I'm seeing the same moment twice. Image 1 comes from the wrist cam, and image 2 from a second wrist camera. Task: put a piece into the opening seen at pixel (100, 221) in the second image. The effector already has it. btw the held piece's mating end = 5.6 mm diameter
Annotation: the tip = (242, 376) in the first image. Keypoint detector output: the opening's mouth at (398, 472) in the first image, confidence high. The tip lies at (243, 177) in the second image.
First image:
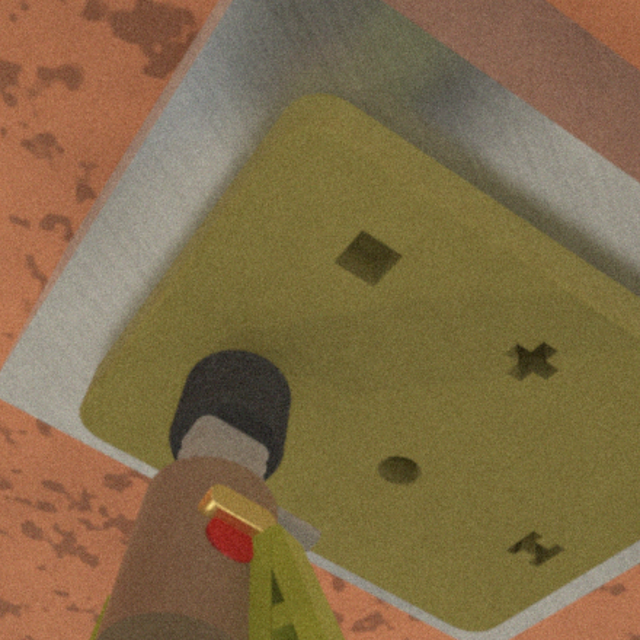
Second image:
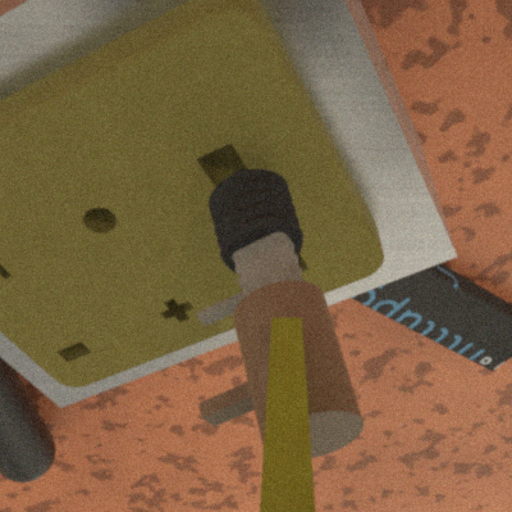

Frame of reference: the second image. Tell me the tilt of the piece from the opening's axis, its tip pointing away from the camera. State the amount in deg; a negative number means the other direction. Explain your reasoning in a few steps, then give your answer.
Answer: Tip at (243, 177)
50 mm back along its center line: (307, 413)
If it were straight, that would be at (261, 391)
The difference has a component of 28.5 px away from the camera
At about 4.09 px/mm, that's 28.5 / 4.09 = 7.0 mm
Its rear end leans asin(7.0 / 50) = 8° that way, so its tip points towards the camera
Answer: -8

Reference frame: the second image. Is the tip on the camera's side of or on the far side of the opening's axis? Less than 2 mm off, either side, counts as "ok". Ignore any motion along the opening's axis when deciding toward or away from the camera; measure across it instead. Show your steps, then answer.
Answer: The second image: tip at (243, 177), opening at (100, 221)
The first image: tip at (242, 376), opening at (398, 472)
Let g be the gap along the axis, d the offset away from the second image's camera, and s the offset to the right in the second image
s ≈ 27.0 mm
In the second image it looks -10.8 mm out along the axis: 0.66 g + 0.75 d - 0.09 s = -10.8
In the first image it looks -11.4 mm out along the axis: 0.74 g - 0.28 d - 0.61 s = -11.4
Solving: g = 2.0 mm, d = -12.9 mm
Answer: Camera's side

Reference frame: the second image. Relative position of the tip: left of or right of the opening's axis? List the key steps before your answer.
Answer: Tip at (243, 177), opening at (100, 221)
Gap along the axis ≈ 2.0 mm
Pushed straight in, it lands at (242, 170)
Its miss has a component of 142.4 px right
Scale that way ≈ 5.27 px/mm
Offset = 142.4 / 5.27 = 27.0 mm
Answer: Right

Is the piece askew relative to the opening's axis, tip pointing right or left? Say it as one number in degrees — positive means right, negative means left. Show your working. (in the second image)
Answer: Tip at (243, 177)
50 mm back along its center line: (307, 413)
If it were straight, that would be at (261, 391)
The difference has a component of 51.1 px right
At about 6.6 px/mm, that's 51.1 / 6.6 = 7.7 mm
Its rear end leans asin(7.7 / 50) = 9° that way, so its tip points left
Answer: -9
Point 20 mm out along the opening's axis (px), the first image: (391, 580)
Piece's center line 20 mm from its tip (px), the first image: (222, 459)
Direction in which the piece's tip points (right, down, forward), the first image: [0.10, -0.48, 0.87]
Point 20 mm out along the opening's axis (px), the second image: (93, 295)
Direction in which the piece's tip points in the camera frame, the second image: [-0.20, -0.83, 0.52]
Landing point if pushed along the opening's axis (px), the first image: (244, 367)
